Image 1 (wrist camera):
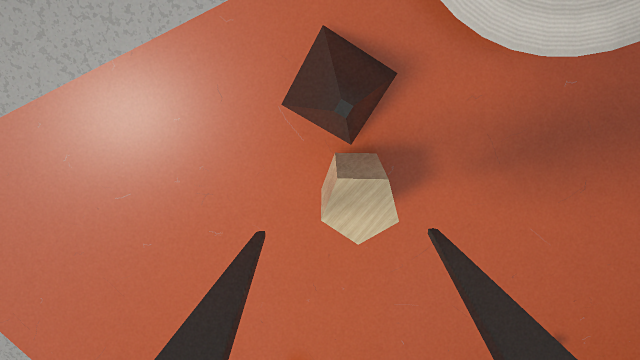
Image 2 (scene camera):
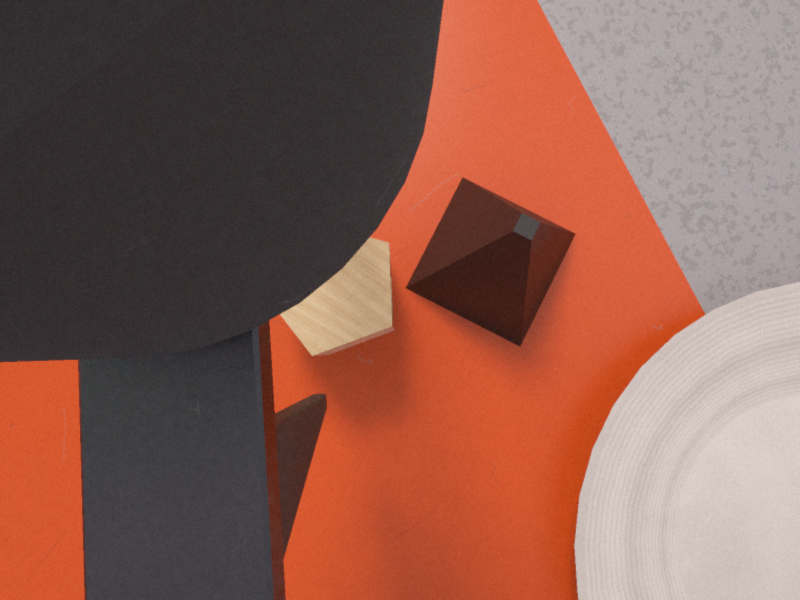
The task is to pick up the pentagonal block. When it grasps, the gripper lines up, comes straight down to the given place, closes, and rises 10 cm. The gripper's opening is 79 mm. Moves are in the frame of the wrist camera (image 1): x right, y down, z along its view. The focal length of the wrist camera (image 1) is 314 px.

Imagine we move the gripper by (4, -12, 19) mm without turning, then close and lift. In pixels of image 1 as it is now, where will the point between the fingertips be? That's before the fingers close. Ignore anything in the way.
(351, 205)

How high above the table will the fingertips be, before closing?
34 mm

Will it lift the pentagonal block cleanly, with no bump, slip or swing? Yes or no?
Yes

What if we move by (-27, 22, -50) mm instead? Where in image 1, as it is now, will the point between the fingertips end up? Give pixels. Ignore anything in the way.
(276, 326)

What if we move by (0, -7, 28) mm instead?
(342, 212)
